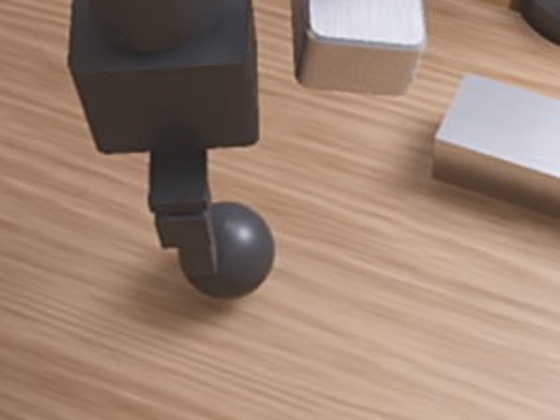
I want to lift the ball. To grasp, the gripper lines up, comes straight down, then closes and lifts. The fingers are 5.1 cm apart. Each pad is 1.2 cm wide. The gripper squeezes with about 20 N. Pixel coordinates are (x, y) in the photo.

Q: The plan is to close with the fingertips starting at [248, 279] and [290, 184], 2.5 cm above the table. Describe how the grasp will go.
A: A finger hits the ball on the way in.
